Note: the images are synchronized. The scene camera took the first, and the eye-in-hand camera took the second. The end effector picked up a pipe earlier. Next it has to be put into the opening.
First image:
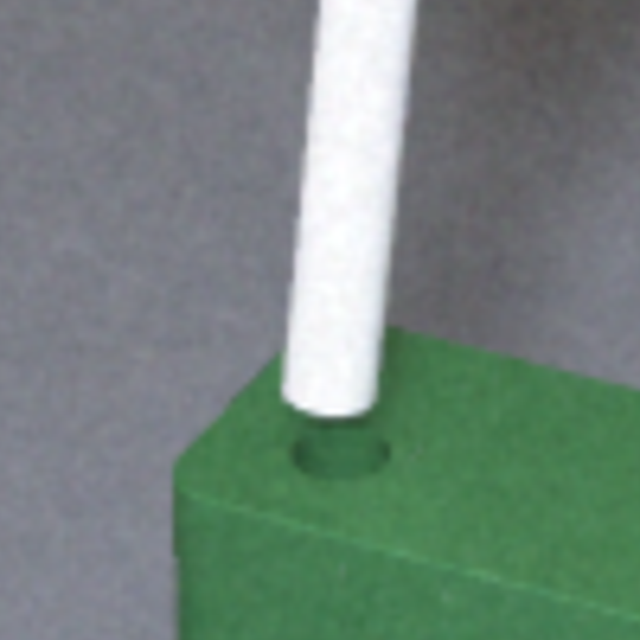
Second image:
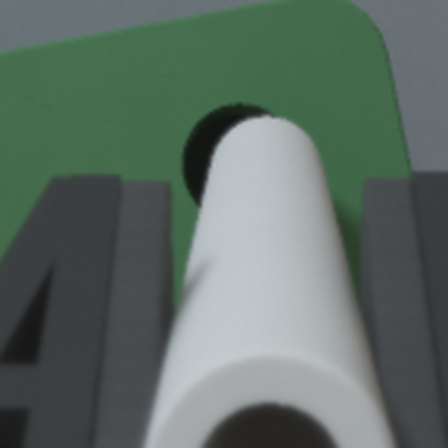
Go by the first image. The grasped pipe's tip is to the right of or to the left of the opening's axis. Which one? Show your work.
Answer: Tip at [329, 392], opening at [340, 453]
Gap along the axis ≈ 5.6 mm
Pushed straight in, it lands at [330, 442]
Its miss has a component of 10.4 px to the left
Scale that way ≈ 10.52 px/mm
Offset = 10.4 / 10.52 = 1.0 mm
Answer: Left
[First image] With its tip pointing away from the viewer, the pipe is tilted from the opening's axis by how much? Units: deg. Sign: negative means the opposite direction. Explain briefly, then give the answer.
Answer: If it were straight, the pipe would be seen about 58° from end-on
It's seen about 63° from end-on
Its back end leans 63 - 58 = 5° away from the viewer, so its tip points toward the viewer
Answer: -5
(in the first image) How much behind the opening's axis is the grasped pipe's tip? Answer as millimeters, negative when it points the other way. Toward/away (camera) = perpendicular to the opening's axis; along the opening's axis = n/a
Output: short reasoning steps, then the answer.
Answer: Tip at [329, 392], opening at [340, 453]
Gap along the axis ≈ 5.6 mm
Pushed straight in, it lands at [330, 442]
Its miss has a component of 11.7 px away from the viewer
Scale that way ≈ 5.73 px/mm
Offset = 11.7 / 5.73 = 2.0 mm
Answer: 2.0
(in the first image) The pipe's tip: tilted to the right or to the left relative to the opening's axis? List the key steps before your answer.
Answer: Tip at [329, 392]
30 mm back along its center line: [358, 106]
If it were straight, that would be at [324, 117]
The difference has a component of 33.8 px to the right
At about 10.86 px/mm, that's 33.8 / 10.86 = 3.1 mm
Its back end leans asin(3.1 / 30) = 6° that way, so its tip points to the left
Answer: Left
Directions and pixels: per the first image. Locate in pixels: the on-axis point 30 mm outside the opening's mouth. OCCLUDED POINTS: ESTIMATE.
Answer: [336, 180]
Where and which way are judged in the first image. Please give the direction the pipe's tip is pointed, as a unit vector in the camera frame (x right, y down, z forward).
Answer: [-0.12, 0.90, 0.42]
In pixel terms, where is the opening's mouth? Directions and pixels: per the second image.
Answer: [239, 163]
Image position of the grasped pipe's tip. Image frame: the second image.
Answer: [266, 175]
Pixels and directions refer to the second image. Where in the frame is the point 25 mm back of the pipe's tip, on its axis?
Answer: [267, 222]
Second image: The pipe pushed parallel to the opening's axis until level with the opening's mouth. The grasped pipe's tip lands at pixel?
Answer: [264, 176]
